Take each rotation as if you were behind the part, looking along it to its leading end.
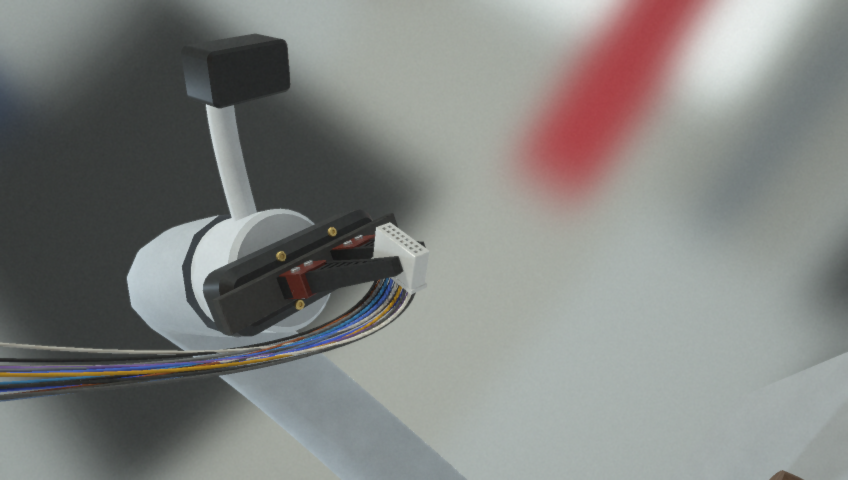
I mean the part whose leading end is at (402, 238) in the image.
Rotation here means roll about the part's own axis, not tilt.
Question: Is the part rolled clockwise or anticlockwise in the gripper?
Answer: anticlockwise
